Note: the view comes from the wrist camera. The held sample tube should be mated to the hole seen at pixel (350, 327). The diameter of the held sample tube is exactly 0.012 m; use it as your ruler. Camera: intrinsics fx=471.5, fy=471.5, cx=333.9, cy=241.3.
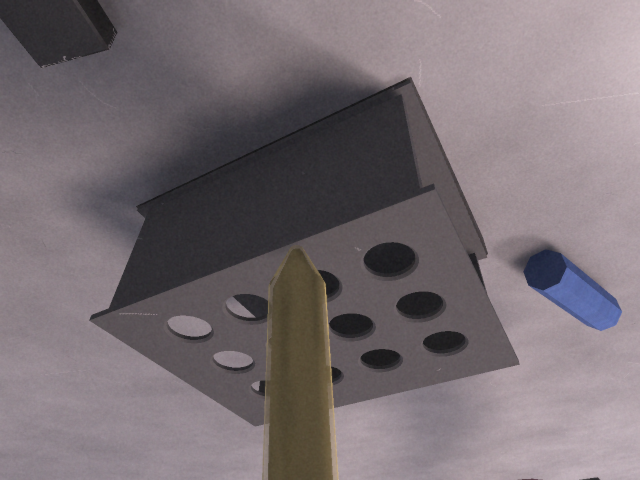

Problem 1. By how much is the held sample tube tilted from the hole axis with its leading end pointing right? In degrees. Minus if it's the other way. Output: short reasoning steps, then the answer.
Leading end at (296, 249)
30 mm back along its center line: (298, 371)
If it were straight, that would be at (287, 369)
The difference has a component of 11.0 px right
At about 5.49 px/mm, that's 11.0 / 5.49 = 2.0 mm
Its tail end leans asin(2.0 / 30) = 4° that way, so its leading end points left
Answer: -4
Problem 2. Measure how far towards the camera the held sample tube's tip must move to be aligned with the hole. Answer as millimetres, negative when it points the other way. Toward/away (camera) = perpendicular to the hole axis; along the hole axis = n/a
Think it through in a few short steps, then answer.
Leading end at (296, 249), hole at (350, 327)
Gap along the axis ≈ 3.4 mm
Pushed straight in, it lands at (297, 238)
Its miss has a component of 87.6 px towards the camera
Scale that way ≈ 2.41 px/mm
Offset = 87.6 / 2.41 = 36.3 mm
Answer: -36.3
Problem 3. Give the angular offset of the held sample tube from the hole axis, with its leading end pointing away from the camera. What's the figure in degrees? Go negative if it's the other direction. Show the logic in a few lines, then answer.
If it were straight, the held sample tube would be seen about 47° from end-on
It's seen about 48° from end-on
Its tail end leans 48 - 47 = 1° away from the camera, so its leading end points towards the camera
Answer: -1
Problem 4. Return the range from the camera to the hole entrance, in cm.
13.8 cm
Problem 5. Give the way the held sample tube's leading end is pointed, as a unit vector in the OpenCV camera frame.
[-0.07, -0.73, 0.68]
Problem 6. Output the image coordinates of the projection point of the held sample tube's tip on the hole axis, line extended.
(351, 338)
